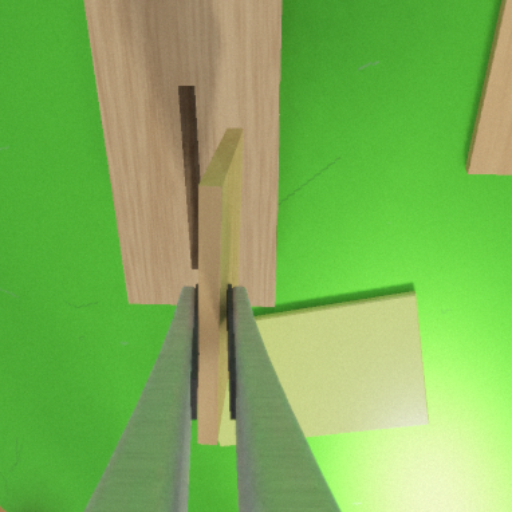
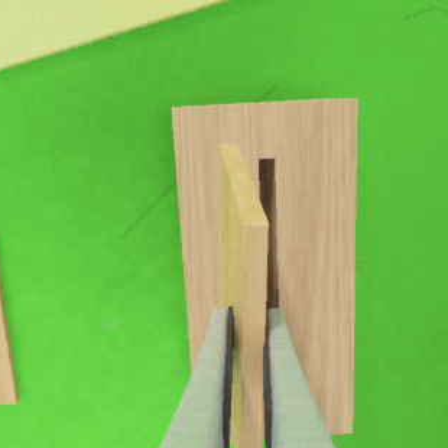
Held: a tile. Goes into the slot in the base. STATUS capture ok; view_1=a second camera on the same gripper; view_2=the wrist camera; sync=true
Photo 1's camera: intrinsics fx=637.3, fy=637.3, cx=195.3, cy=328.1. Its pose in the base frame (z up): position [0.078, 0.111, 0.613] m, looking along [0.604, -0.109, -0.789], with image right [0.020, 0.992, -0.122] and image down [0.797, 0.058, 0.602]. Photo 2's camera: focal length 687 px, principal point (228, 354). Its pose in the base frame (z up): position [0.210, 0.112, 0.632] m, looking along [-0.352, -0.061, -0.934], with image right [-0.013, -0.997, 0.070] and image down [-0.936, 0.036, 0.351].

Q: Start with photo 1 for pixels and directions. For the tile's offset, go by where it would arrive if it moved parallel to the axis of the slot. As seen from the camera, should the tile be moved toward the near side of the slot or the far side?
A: near
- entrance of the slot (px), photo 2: (269, 262)
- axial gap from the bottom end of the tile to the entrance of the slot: 19 mm
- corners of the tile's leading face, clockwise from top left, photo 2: (219, 143), (237, 143), (235, 352), (220, 353)
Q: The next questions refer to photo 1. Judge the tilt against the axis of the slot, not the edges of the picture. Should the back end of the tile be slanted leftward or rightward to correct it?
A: It should be slanted rightward.
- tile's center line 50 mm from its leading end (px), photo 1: (213, 309)
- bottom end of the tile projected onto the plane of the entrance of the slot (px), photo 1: (236, 206)
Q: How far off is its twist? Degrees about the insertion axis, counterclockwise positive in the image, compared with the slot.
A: -2
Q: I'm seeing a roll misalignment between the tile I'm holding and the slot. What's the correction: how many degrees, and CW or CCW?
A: 2° CCW
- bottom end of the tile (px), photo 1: (232, 235)
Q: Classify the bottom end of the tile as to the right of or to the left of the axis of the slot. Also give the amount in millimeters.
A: right, 15 mm
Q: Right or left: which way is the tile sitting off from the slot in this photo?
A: right
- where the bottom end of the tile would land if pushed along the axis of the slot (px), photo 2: (223, 243)
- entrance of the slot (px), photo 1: (192, 186)
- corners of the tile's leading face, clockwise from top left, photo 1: (227, 127), (243, 128), (236, 327), (222, 326)
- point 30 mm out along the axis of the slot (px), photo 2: (284, 288)
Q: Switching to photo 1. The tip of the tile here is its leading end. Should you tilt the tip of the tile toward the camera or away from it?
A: toward
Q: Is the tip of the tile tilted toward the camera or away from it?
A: away
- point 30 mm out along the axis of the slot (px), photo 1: (179, 232)
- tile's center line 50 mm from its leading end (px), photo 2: (247, 347)
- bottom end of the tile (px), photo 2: (228, 256)
